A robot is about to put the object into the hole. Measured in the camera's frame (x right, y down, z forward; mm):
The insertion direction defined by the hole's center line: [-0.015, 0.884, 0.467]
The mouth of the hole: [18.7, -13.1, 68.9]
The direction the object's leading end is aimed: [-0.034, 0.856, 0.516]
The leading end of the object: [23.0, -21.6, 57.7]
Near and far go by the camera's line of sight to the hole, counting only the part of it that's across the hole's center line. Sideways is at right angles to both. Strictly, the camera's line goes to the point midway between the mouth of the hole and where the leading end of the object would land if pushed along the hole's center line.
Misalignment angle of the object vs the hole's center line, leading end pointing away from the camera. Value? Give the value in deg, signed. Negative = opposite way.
3
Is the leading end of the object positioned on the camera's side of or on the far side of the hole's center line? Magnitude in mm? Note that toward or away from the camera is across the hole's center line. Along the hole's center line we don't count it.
Camera's side, 4.4 mm
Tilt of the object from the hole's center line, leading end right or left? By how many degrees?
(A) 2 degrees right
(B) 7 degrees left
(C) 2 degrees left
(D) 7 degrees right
C
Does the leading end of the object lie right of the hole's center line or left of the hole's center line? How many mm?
Right, 5.7 mm
